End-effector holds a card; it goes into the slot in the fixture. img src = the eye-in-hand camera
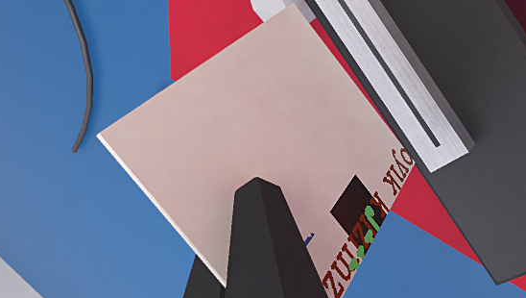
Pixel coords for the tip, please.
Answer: (354, 85)
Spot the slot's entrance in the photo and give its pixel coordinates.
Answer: (384, 65)
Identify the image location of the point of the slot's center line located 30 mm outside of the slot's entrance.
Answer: (339, 93)
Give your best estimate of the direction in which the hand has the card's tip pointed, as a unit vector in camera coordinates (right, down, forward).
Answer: [0.44, -0.51, 0.74]
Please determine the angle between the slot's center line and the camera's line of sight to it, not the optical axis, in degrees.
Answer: 24.1
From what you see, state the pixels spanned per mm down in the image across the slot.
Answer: 3.6
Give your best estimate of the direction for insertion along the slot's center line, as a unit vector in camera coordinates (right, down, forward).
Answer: [0.54, -0.42, 0.73]
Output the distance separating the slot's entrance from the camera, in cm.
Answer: 19.0 cm
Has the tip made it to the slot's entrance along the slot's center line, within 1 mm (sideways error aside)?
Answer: no
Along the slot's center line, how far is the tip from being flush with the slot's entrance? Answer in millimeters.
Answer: 12 mm
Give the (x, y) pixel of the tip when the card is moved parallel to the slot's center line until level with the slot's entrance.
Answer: (371, 74)
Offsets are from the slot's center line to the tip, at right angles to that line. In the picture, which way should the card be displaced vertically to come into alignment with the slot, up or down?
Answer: Up
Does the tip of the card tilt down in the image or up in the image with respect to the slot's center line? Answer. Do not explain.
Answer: up
